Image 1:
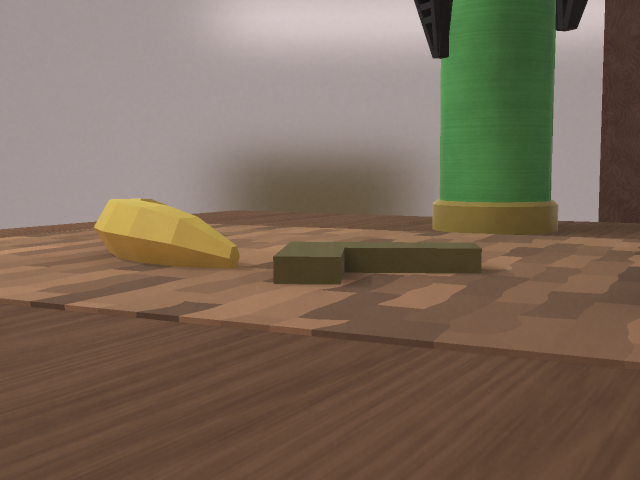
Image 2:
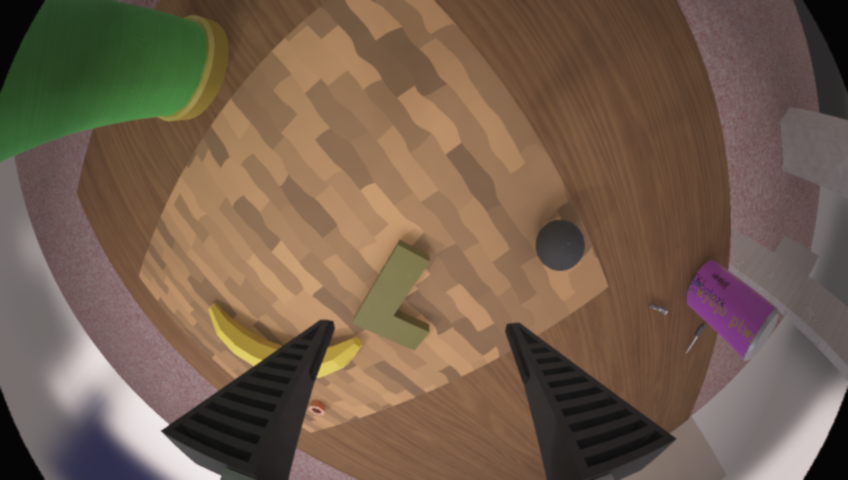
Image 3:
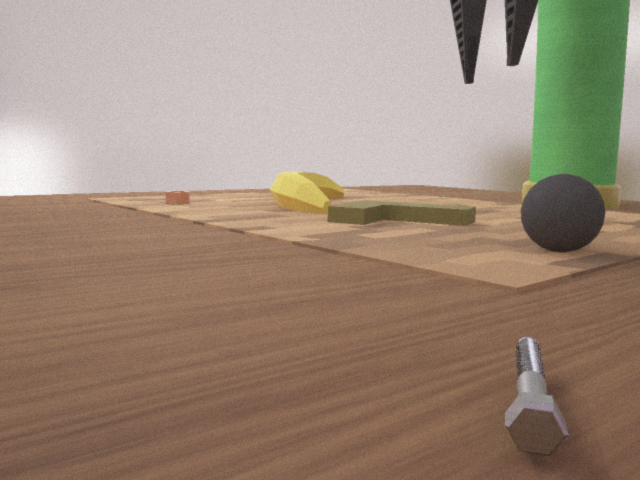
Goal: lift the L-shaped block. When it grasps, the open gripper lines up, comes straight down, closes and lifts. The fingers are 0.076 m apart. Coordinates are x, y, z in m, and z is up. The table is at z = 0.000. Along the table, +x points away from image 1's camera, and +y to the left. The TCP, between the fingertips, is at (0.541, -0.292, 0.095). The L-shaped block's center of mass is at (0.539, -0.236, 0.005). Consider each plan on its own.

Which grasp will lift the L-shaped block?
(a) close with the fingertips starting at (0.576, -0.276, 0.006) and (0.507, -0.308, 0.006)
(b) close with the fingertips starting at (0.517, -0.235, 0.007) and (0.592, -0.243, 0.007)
(b)

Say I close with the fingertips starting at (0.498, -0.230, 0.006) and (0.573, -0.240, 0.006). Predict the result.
It's held firmly, and lifts cleanly.

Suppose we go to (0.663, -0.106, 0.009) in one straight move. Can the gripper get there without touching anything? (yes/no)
no

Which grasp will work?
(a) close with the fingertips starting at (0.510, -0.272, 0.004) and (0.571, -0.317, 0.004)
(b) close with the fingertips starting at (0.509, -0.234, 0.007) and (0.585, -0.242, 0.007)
(b)

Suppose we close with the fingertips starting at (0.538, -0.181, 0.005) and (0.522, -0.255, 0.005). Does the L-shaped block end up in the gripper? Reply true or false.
true

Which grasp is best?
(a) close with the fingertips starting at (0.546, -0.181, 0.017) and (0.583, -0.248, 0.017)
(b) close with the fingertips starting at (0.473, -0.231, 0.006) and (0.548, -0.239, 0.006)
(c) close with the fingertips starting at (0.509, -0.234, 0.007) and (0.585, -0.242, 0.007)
(c)
